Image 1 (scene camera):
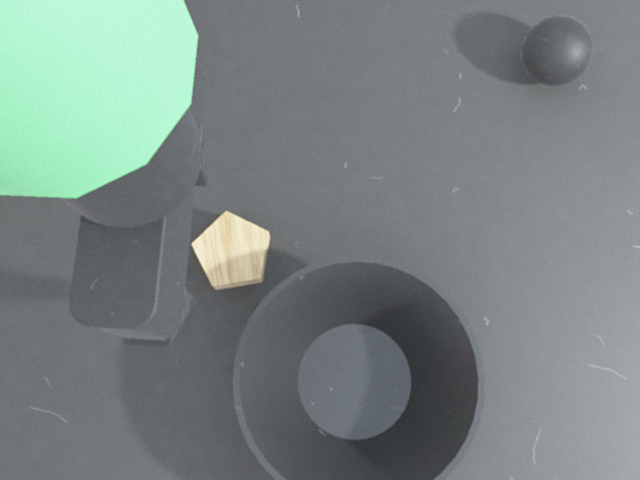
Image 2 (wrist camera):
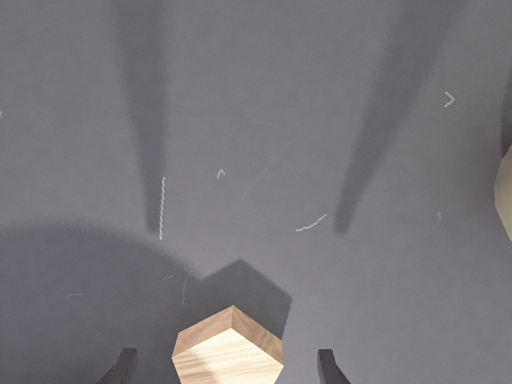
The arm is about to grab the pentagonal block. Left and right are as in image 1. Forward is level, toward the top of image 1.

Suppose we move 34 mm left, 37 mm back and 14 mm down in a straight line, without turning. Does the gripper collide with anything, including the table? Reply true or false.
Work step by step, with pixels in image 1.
Path of the gripper's tip: (194, 241) to (137, 307)
Height above the table: 26 mm to 12 mm
Nothing is in the way.
Answer: false
